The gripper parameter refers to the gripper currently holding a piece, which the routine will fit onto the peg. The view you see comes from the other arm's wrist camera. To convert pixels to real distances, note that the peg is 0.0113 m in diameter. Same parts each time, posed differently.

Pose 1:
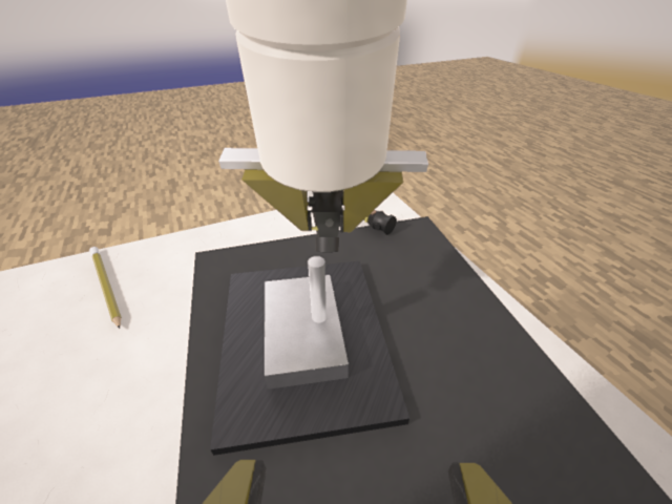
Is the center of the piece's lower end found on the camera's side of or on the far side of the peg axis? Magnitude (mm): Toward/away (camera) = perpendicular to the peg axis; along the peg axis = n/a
2.4 mm to the far side
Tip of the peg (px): (316, 261)

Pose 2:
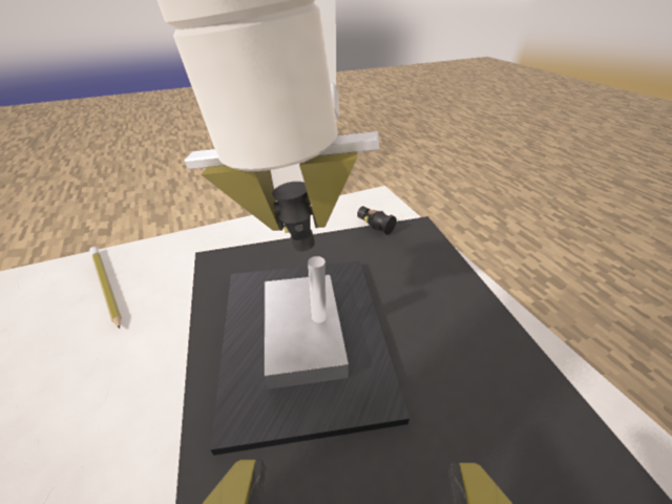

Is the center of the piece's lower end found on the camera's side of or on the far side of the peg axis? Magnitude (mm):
13.5 mm to the far side
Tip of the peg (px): (316, 261)

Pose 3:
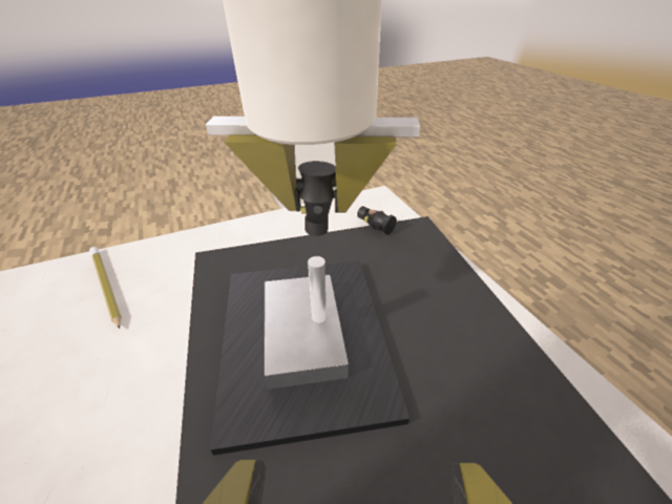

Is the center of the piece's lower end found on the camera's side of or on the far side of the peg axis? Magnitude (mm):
9.0 mm to the far side
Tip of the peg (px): (316, 261)

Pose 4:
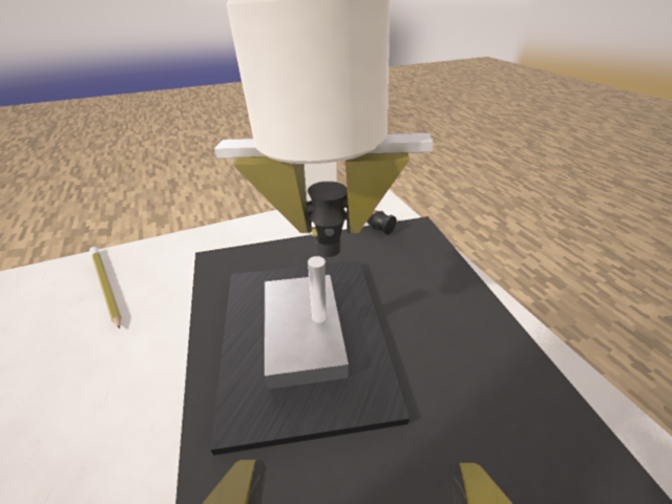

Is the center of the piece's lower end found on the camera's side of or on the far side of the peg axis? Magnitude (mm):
3.9 mm to the camera's side
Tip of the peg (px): (316, 261)

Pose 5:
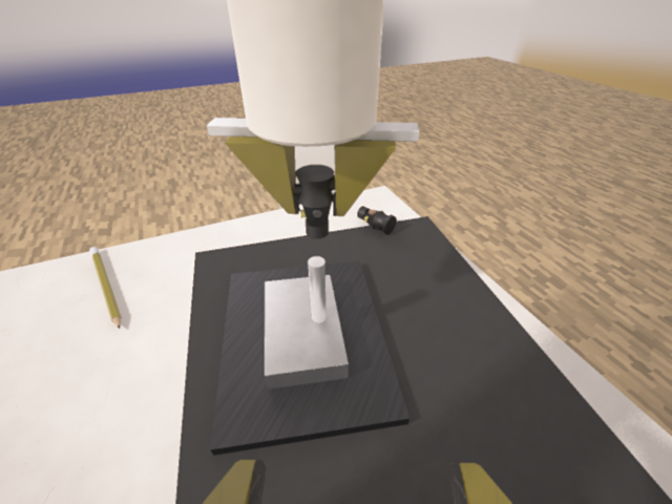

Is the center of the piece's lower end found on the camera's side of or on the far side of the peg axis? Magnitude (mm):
9.1 mm to the far side
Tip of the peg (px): (316, 261)

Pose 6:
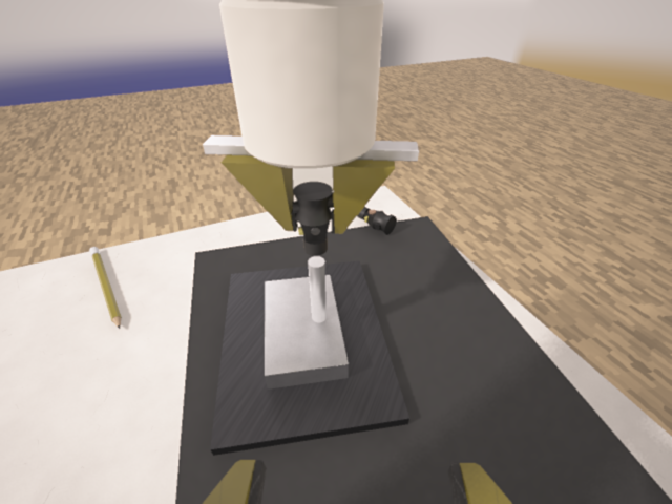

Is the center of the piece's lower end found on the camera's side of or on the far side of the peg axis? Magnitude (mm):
0.0 mm
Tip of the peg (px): (316, 261)

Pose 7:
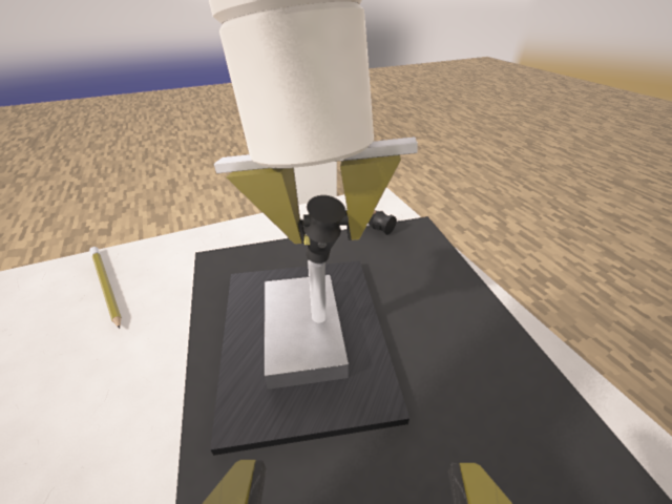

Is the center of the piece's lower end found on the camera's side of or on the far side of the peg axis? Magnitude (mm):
1.0 mm to the far side
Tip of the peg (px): (316, 261)

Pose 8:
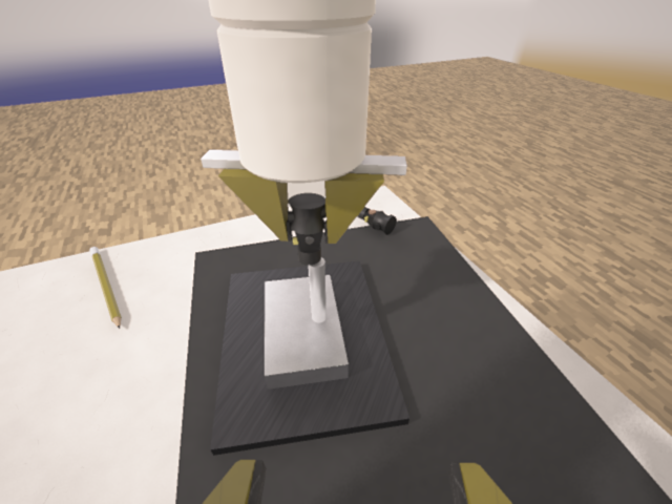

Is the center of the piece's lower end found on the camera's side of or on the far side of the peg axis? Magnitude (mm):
1.8 mm to the far side
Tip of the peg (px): (316, 261)
